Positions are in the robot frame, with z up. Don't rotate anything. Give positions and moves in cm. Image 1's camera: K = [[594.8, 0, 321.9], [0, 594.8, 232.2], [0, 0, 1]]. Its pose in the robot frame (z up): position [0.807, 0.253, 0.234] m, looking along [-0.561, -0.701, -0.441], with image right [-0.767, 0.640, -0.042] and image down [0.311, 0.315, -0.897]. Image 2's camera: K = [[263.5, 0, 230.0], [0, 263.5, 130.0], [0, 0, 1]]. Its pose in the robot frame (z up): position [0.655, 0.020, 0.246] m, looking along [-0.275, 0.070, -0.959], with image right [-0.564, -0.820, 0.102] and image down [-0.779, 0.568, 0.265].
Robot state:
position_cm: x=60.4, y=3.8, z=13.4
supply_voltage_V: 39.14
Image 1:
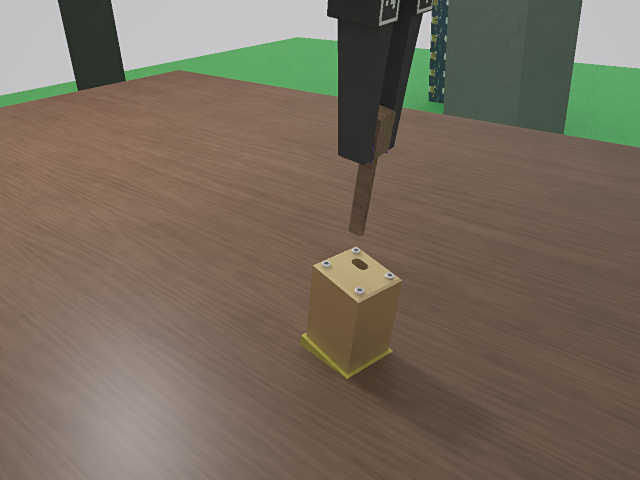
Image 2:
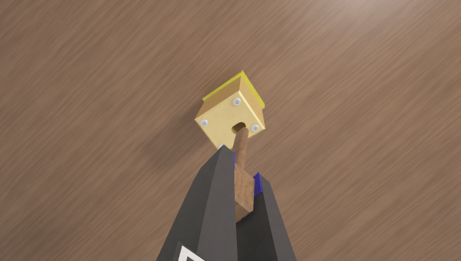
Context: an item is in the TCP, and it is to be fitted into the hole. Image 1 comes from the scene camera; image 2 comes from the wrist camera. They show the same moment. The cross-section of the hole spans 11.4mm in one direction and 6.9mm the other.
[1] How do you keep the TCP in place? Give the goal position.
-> x=60.4, y=3.8, z=13.4

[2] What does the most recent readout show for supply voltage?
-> 39.14 V

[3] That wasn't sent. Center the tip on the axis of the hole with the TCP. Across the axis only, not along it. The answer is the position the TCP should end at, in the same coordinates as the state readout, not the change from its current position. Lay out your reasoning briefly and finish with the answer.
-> Now at x=60.4, y=3.8, z=13.4
Move by x=-0.2, y=0.5, z=-0.1
x: 60.4 - 0.2 = 60.2
y: 3.8 + 0.5 = 4.3
z: 13.4 - 0.1 = 13.3
Answer: x=60.2, y=4.3, z=13.3
